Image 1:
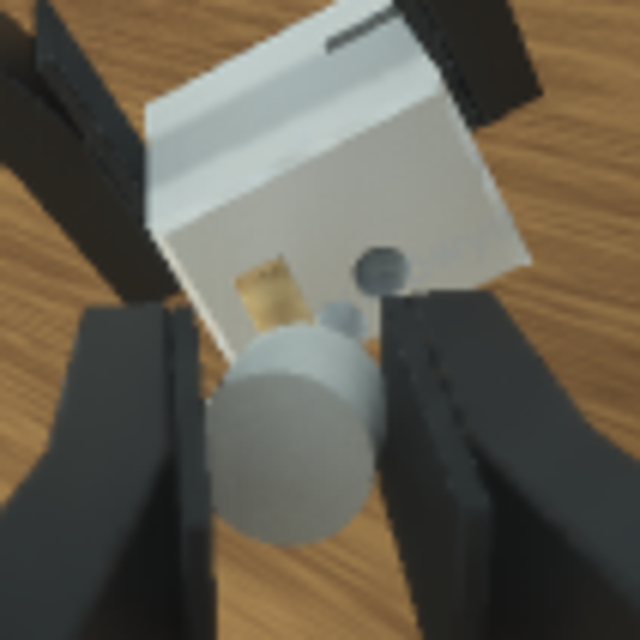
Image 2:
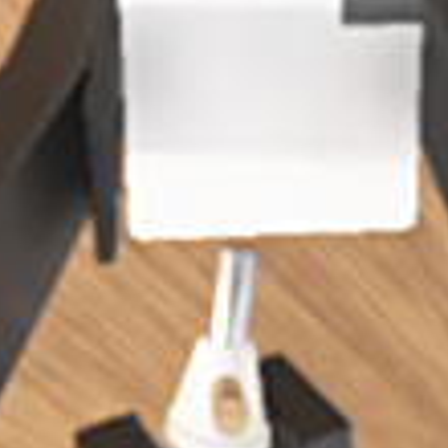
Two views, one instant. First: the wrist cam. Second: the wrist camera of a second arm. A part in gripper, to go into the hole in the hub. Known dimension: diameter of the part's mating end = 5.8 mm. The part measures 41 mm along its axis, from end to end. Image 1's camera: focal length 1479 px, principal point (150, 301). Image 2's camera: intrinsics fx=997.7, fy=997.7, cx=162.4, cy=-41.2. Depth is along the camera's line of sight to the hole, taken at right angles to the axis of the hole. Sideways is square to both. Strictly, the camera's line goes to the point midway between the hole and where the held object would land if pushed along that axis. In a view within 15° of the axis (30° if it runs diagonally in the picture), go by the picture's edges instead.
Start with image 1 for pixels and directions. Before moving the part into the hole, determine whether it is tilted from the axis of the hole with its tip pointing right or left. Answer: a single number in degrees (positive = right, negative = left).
10.7
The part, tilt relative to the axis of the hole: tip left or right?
Right
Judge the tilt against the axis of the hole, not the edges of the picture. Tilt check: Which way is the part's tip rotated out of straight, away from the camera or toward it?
The tip is rotated 13.0° away from the camera.
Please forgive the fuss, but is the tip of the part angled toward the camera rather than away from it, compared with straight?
No
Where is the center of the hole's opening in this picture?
(381, 272)
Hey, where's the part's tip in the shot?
(340, 325)
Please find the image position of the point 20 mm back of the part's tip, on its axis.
(315, 382)
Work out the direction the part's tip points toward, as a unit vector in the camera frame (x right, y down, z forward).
[0.24, -0.26, 0.93]
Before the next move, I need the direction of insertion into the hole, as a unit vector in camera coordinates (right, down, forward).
[-0.01, -0.41, 0.91]
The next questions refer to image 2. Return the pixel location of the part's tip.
(237, 247)
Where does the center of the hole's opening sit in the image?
(276, 172)
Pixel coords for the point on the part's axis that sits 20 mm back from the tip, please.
(222, 378)
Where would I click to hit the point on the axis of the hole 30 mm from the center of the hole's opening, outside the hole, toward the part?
(276, 345)
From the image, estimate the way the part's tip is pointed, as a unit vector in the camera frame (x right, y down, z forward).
[0.11, -0.99, -0.02]
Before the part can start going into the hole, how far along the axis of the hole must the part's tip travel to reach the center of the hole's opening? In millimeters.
11.4 mm
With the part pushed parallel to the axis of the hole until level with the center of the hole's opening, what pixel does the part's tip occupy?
(236, 179)
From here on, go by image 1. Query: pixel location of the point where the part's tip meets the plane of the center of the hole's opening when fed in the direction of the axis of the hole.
(328, 284)
